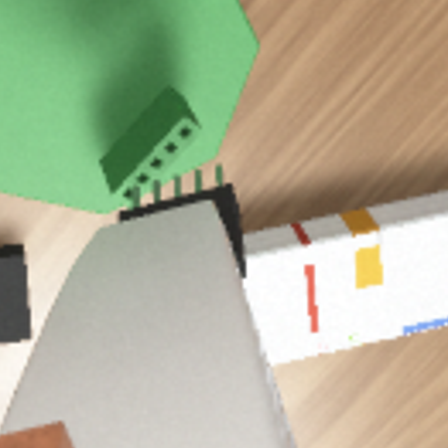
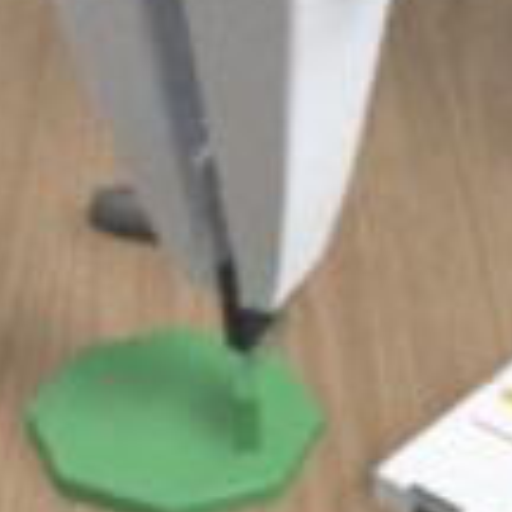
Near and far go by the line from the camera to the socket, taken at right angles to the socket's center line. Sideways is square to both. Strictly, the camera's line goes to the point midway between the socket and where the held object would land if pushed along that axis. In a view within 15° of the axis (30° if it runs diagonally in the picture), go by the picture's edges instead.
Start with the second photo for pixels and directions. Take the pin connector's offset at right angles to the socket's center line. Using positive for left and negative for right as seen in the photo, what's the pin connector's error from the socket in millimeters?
-3.2 mm
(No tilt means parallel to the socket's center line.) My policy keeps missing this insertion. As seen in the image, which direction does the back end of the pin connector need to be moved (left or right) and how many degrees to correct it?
Right, 5.1 degrees
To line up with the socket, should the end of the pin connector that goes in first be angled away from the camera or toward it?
toward
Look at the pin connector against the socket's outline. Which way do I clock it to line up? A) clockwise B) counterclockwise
B
